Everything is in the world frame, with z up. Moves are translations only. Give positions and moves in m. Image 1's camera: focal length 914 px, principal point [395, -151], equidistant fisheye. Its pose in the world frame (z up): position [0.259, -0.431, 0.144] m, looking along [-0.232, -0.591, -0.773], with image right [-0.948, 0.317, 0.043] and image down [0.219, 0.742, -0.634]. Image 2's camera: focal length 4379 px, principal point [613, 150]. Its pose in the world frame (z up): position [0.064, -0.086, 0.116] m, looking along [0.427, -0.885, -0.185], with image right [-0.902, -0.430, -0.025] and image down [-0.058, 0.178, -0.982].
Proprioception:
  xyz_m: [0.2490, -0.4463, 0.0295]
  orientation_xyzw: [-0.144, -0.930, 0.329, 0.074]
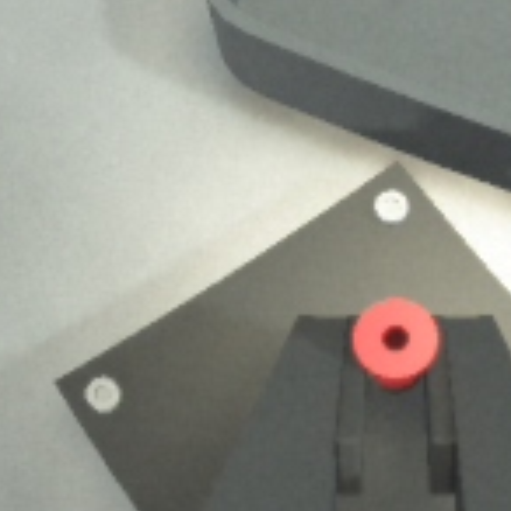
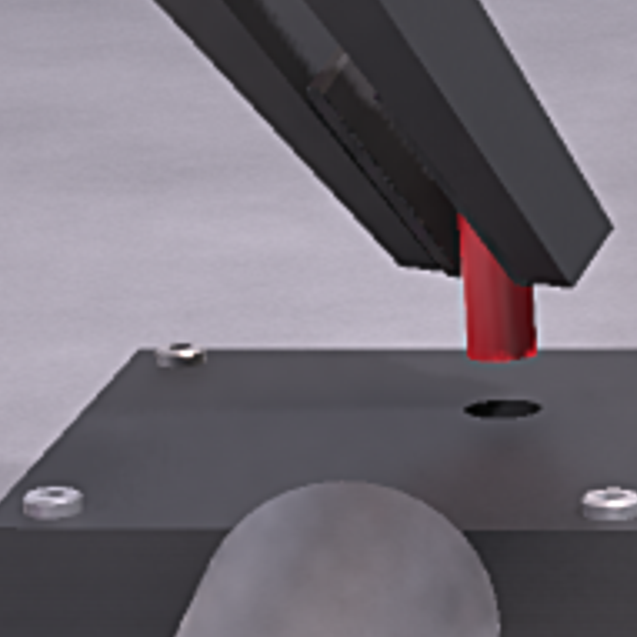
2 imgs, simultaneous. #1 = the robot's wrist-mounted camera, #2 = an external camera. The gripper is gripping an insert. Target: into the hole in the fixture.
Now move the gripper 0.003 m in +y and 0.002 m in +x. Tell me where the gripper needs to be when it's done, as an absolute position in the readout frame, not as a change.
[0.2510, -0.4433, 0.0295]
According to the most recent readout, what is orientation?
[-0.144, -0.930, 0.329, 0.074]
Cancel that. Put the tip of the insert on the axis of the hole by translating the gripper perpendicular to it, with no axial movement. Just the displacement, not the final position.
[0.0000, 0.0002, 0.0000]
